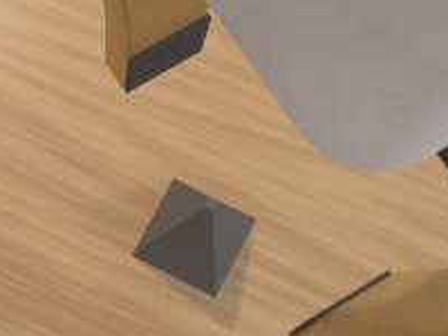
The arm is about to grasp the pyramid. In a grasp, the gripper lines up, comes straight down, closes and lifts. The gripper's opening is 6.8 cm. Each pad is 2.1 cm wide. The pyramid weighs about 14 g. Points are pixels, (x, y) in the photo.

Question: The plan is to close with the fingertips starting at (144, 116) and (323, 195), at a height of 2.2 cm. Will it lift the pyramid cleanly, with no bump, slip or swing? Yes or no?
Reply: No
